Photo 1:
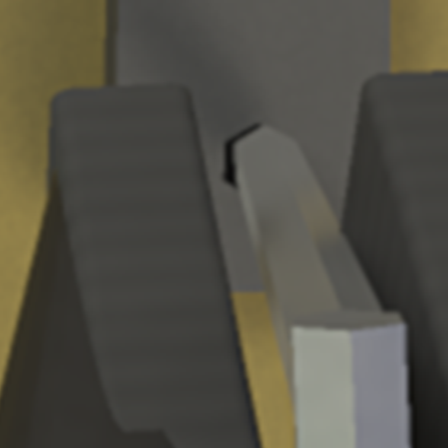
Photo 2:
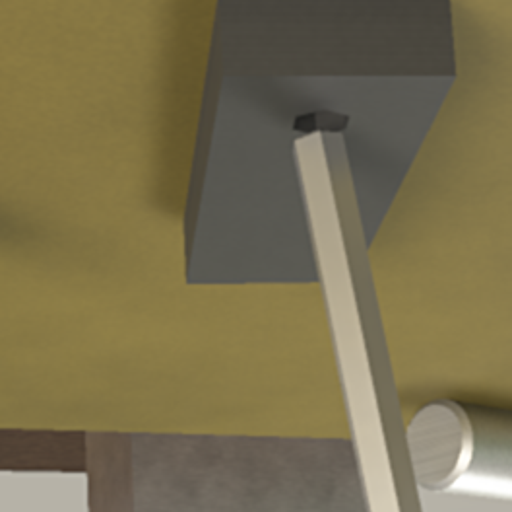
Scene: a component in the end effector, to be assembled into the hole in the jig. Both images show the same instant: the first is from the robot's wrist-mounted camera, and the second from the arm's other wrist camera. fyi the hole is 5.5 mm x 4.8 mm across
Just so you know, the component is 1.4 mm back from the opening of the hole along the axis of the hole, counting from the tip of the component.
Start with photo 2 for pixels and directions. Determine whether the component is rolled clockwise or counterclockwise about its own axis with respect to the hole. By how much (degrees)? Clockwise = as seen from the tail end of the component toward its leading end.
counterclockwise, 3°
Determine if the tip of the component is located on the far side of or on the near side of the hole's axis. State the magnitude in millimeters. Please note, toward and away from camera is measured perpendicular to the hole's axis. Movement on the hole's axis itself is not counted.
far side, 0.3 mm
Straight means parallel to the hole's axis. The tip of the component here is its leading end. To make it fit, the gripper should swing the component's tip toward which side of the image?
Right
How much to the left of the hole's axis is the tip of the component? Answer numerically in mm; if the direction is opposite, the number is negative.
0.5
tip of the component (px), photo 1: (266, 159)
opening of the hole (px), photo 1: (256, 161)
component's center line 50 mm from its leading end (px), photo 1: (306, 268)
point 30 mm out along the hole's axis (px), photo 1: (347, 221)
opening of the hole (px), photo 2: (320, 122)
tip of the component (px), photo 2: (316, 139)
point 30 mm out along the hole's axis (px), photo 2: (342, 459)
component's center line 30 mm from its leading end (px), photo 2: (385, 471)
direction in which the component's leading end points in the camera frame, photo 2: [-0.19, -0.97, 0.16]
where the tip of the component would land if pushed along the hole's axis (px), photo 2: (315, 124)
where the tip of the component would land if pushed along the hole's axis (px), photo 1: (262, 156)
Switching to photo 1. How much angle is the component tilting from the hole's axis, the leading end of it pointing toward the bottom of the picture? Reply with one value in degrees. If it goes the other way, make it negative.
0
